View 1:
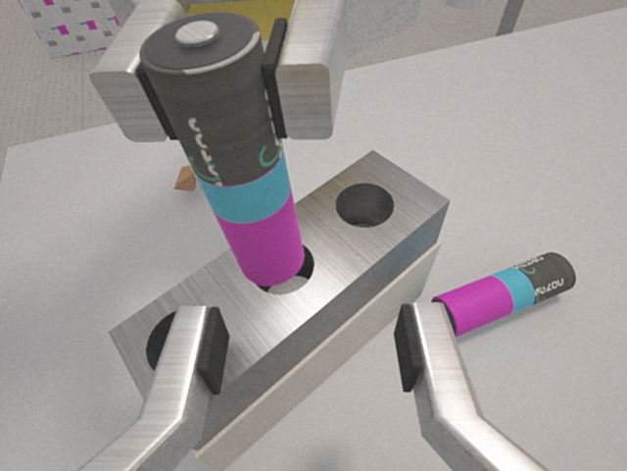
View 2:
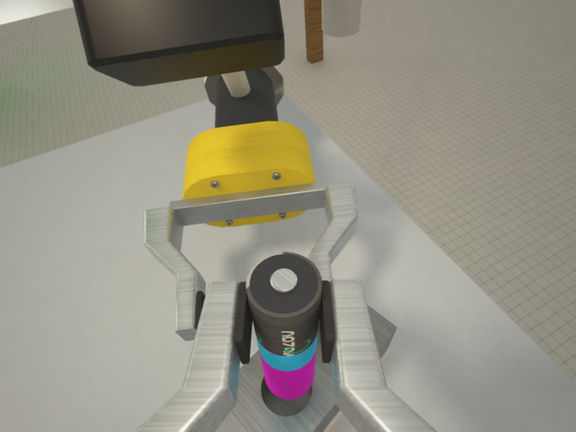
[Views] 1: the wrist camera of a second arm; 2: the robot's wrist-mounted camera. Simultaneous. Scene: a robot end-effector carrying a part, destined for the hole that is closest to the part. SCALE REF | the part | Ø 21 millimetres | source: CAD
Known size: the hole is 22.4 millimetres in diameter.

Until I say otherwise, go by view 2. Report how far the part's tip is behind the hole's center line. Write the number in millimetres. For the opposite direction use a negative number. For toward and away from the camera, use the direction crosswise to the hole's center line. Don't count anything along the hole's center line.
2.8
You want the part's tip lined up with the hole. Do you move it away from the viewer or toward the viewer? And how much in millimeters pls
Toward, 2.8 mm
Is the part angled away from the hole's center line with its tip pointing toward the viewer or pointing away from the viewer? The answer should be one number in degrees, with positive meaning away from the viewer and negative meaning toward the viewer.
0.1
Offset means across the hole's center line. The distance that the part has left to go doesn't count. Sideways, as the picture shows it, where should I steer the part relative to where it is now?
Further left
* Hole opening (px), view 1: [282, 265]
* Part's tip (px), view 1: [272, 257]
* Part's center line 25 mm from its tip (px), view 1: [255, 207]
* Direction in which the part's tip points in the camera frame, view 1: [0.09, 0.59, 0.81]
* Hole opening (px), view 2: [286, 387]
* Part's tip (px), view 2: [289, 372]
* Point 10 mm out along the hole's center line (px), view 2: [285, 379]
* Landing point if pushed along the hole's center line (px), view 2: [290, 380]
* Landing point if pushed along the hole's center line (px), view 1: [276, 272]
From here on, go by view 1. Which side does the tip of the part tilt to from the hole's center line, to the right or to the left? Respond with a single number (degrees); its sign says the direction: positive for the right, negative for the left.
0.3
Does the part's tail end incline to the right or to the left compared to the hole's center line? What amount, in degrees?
Left, 0.3°
